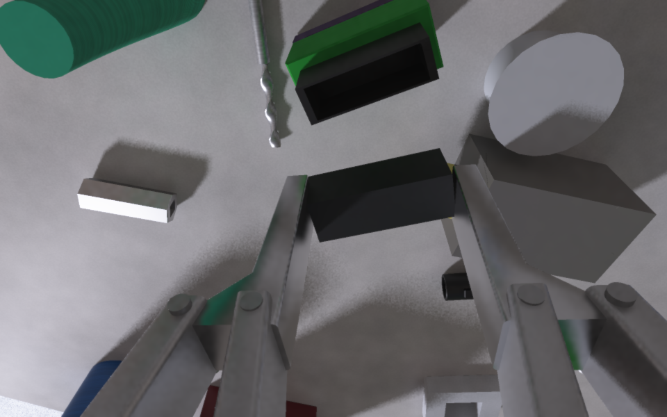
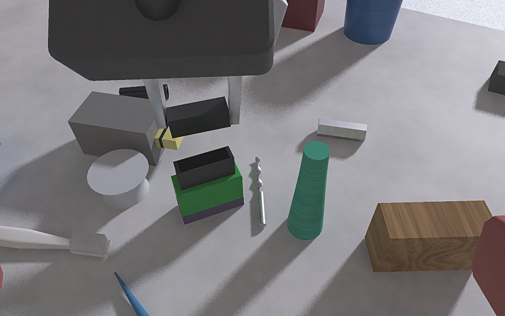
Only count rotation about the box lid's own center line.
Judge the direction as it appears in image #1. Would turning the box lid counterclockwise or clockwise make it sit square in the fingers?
clockwise
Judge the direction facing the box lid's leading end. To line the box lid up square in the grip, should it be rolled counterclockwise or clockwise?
counterclockwise
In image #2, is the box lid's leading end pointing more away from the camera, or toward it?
away
